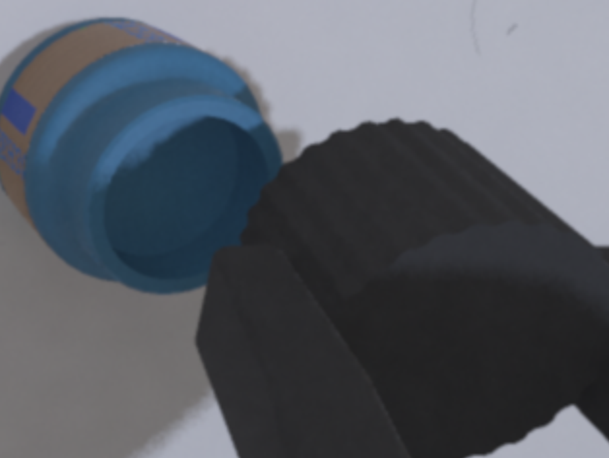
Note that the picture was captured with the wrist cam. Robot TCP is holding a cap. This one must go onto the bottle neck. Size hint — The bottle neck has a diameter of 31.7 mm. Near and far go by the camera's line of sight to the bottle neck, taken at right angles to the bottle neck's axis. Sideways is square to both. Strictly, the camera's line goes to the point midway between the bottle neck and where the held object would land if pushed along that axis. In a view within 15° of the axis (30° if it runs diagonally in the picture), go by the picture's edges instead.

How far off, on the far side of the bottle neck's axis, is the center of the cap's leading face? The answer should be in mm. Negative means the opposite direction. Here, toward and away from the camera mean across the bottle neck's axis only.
20.4
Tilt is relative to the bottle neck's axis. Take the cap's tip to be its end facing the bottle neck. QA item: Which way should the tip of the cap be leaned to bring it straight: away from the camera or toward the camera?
The tip should be leaned 3.6° toward the camera.
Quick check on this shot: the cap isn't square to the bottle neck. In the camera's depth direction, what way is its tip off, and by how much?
Away from the camera, 3.6°
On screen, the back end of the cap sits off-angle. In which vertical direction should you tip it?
Up
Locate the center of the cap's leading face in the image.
(363, 234)
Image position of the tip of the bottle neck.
(186, 200)
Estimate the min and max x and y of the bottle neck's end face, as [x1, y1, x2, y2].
[89, 100, 282, 292]
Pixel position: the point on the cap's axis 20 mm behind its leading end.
(425, 306)
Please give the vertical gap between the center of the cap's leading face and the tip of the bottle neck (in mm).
10.6
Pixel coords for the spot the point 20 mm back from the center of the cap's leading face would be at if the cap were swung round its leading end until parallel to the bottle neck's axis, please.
(451, 291)
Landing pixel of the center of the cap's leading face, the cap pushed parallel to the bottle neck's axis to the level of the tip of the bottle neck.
(323, 209)
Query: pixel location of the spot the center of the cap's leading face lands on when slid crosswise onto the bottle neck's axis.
(218, 225)
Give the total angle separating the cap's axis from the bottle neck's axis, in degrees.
10.3
